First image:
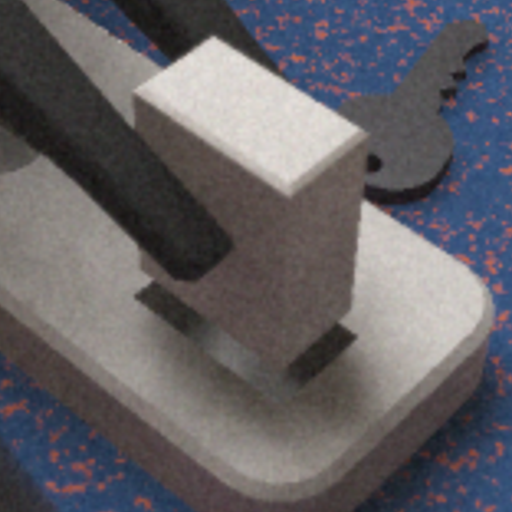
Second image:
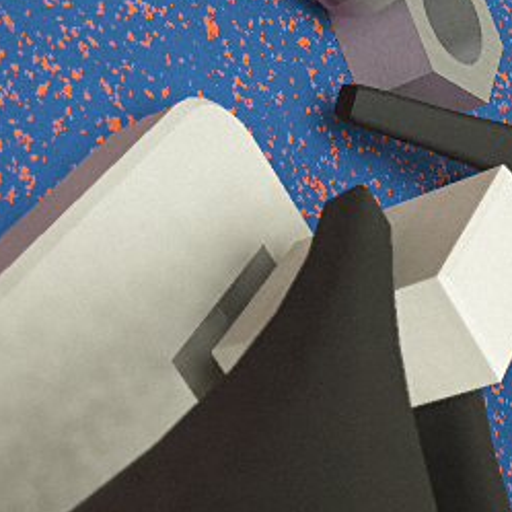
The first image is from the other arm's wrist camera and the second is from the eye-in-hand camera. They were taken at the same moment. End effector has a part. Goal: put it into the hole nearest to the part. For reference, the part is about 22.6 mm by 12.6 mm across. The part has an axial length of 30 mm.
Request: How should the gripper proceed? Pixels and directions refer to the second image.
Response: It's lined up and straight, so push it straight in.
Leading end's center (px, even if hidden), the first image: (244, 294)
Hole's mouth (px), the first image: (244, 316)
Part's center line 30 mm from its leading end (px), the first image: (249, 108)
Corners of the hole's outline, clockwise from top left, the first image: (132, 296), (212, 234), (359, 336), (280, 406)
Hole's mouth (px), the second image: (252, 349)
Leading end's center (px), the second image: (279, 341)
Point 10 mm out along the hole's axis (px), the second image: (322, 327)
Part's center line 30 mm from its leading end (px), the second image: (506, 266)
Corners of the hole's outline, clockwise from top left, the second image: (263, 244), (324, 340), (241, 465), (170, 360)
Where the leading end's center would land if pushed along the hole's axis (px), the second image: (252, 350)
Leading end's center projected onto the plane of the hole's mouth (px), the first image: (243, 316)
